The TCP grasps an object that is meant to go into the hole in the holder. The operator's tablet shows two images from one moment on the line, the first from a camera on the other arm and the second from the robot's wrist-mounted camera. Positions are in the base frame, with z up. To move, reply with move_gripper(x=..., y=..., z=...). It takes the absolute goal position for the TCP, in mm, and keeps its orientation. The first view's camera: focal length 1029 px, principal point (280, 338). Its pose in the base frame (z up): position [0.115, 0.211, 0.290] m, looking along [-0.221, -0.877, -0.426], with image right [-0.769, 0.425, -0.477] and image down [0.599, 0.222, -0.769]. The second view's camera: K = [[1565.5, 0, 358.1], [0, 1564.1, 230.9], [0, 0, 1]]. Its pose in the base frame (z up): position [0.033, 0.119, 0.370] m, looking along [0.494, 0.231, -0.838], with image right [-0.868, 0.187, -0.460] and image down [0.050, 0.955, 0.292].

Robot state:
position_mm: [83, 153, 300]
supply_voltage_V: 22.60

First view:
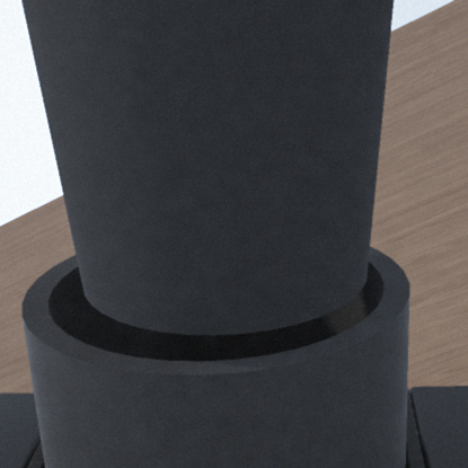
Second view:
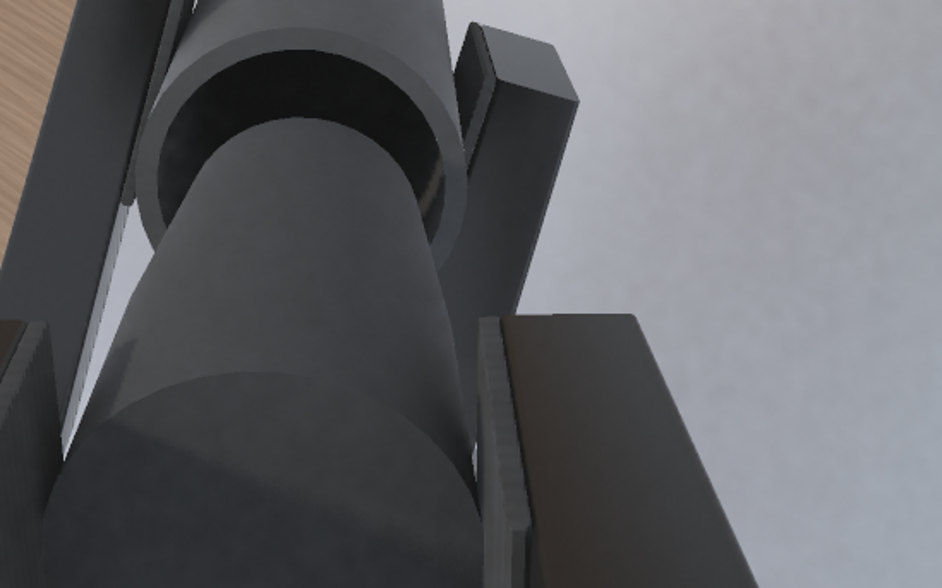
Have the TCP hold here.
move_gripper(x=83, y=153, z=300)

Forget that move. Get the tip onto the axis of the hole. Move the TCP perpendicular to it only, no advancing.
move_gripper(x=82, y=150, z=300)
